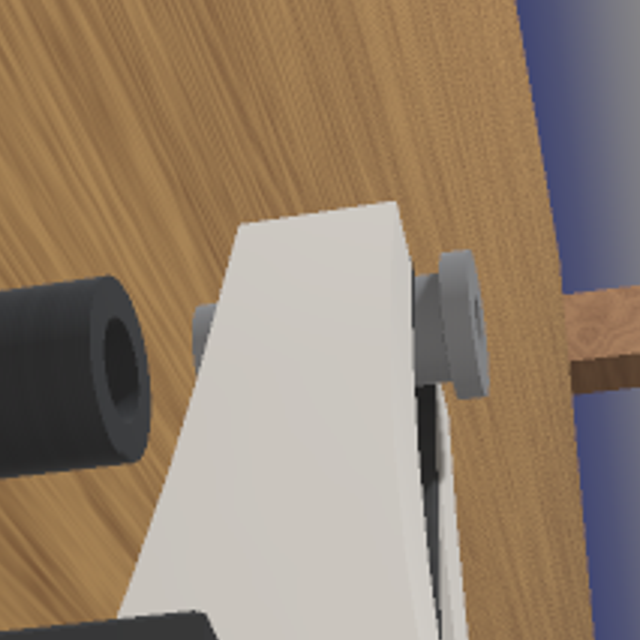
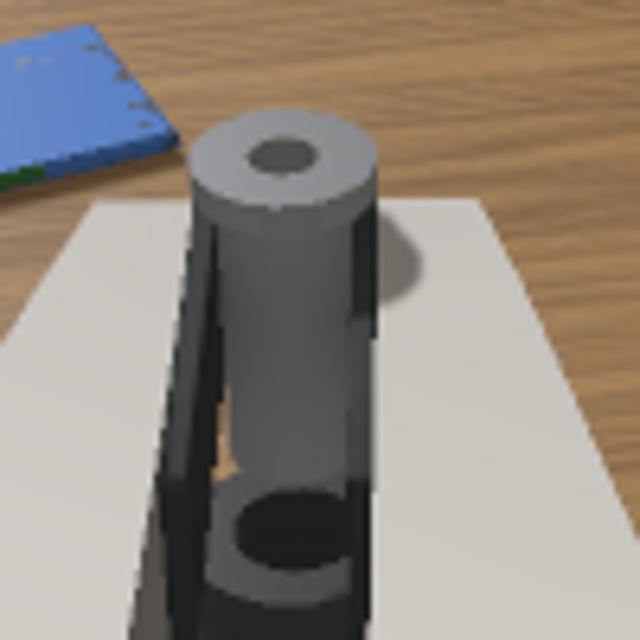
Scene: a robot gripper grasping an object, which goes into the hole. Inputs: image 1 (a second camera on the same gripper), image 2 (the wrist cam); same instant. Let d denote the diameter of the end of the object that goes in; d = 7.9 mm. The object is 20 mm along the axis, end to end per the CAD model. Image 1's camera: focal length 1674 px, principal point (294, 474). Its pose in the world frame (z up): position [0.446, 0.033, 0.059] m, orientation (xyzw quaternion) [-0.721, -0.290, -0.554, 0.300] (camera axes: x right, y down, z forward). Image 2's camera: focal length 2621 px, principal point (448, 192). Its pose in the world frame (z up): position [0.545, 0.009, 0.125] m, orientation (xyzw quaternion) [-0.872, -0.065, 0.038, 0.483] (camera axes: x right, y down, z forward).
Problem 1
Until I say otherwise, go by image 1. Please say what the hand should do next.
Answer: It's lined up and straight, so push it straight in.

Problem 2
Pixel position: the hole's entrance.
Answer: (122, 369)

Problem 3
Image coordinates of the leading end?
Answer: (206, 358)

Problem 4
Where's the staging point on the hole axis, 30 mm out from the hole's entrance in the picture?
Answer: (518, 317)

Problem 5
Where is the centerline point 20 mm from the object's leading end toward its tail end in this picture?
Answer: (472, 324)

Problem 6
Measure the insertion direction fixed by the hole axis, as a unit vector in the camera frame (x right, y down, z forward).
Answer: [-0.97, 0.11, 0.21]

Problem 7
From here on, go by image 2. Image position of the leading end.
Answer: (294, 443)

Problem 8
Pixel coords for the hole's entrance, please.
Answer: (298, 528)

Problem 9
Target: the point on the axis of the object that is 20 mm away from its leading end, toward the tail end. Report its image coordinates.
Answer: (283, 162)

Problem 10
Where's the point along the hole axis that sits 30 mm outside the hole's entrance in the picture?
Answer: (280, 112)

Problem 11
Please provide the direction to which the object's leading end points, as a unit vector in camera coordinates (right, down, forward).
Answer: [0.00, 0.85, 0.53]

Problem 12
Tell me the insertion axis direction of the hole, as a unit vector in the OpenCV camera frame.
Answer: [0.00, 0.85, 0.53]

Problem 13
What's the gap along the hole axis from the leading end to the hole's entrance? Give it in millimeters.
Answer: 6.7 mm

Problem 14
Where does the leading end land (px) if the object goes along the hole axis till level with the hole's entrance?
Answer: (297, 528)

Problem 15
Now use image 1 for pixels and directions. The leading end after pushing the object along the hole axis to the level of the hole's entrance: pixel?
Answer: (122, 369)
